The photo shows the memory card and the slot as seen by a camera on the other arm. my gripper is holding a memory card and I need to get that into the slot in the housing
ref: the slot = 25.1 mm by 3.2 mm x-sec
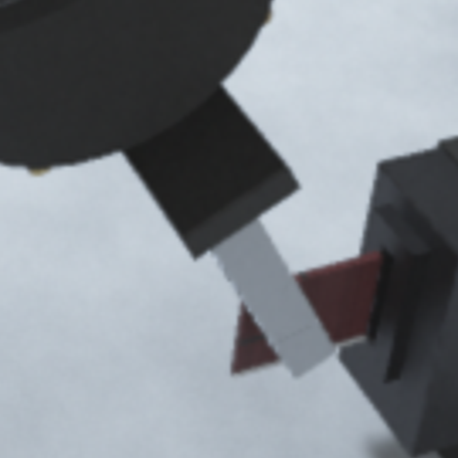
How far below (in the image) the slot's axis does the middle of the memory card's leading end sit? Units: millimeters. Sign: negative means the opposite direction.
-0.6

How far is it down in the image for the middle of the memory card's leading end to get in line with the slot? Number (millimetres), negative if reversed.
0.6

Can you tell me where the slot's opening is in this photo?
x=378, y=297

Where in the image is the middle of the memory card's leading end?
x=371, y=296

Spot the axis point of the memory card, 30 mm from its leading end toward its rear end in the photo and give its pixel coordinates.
x=246, y=331

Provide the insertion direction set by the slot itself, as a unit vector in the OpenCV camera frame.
[0.92, -0.17, 0.36]

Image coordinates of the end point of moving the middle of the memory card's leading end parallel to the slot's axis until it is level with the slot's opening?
x=378, y=294

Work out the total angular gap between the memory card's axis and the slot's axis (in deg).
0.0°
